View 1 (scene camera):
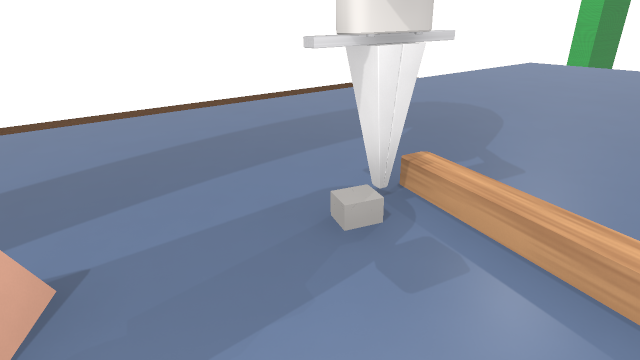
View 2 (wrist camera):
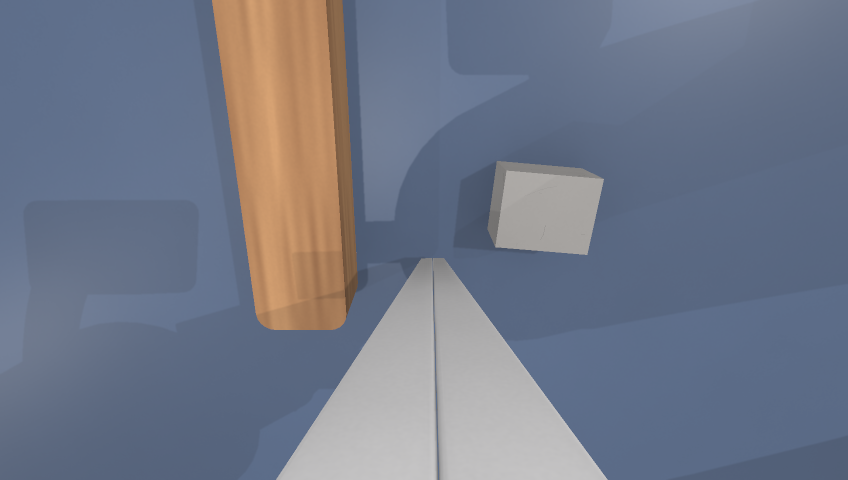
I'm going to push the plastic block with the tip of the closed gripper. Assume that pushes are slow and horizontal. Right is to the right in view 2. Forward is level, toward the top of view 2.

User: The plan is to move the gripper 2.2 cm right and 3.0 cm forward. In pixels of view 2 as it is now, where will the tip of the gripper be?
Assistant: (512, 171)

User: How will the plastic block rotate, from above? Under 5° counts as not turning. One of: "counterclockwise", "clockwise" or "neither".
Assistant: clockwise

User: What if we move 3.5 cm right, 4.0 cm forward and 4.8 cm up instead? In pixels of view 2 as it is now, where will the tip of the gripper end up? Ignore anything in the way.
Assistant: (644, 161)

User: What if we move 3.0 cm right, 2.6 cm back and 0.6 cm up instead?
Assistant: (528, 356)
